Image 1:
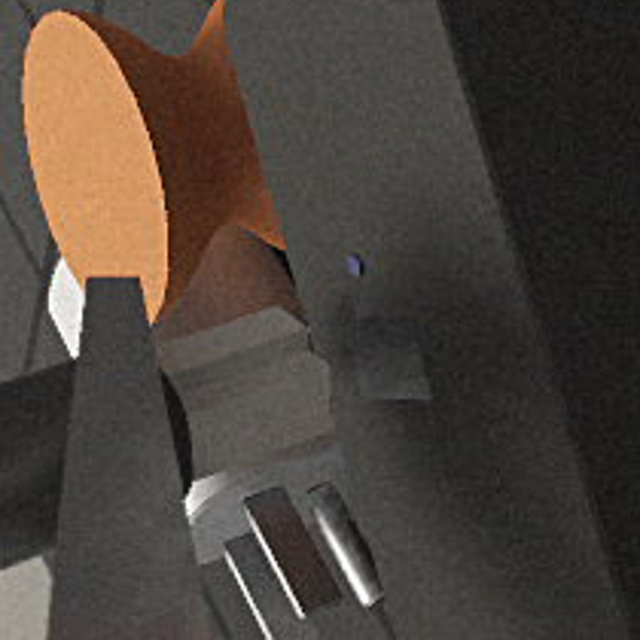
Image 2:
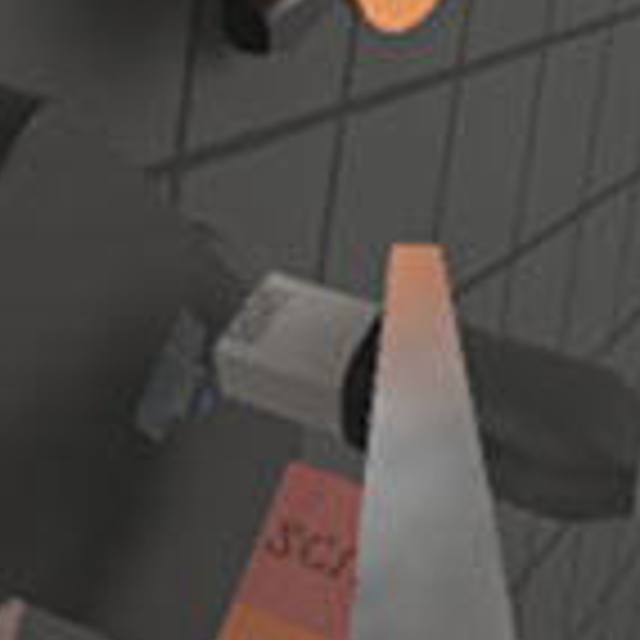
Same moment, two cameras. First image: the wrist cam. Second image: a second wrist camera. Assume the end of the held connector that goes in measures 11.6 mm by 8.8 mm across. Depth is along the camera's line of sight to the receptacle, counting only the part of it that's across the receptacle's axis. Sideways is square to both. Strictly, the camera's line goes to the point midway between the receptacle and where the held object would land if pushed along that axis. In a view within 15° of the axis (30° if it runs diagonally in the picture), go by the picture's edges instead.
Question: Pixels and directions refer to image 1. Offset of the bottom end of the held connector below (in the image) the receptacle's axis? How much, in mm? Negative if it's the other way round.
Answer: -1.7
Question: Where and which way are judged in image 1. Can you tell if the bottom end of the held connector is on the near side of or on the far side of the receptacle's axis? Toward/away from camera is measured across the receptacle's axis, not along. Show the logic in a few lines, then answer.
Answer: Image 1: tip at (297, 368), receptacle at (385, 358)
Image 2: tip at (244, 331), receptacle at (171, 374)
Let g be the gap along the axis, d the offset away from image 1's camera, and s the offset downward in image 1
s ≈ -1.7 mm
In image 1 it looks 7.9 mm out along the axis: 0.88 g + 0.48 d = 7.9
In image 2 it looks -6.5 mm across the axis (down is positive): -1.0 d = -6.5
Solving: g = 5.4 mm, d = 6.5 mm
Answer: far side
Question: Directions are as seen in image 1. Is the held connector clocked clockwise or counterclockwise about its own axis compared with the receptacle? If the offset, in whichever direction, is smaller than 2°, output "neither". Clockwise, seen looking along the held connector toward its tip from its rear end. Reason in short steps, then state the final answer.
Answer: Across its tip, its midline runs from (295, 326) to (300, 410)
Matched to the receptacle, that would run from (284, 322) to (311, 415)
So it's rolled about 26° clockwise
Answer: clockwise
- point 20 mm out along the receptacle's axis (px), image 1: (192, 426)
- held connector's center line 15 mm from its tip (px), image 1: (155, 419)
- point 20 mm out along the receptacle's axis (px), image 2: (341, 433)
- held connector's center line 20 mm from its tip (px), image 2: (416, 387)
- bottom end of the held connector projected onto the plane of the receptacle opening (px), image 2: (200, 317)
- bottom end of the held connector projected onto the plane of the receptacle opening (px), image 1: (347, 351)
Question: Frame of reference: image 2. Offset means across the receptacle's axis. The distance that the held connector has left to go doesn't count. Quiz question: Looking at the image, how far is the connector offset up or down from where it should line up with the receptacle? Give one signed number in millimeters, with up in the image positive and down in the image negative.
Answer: +6.4 mm
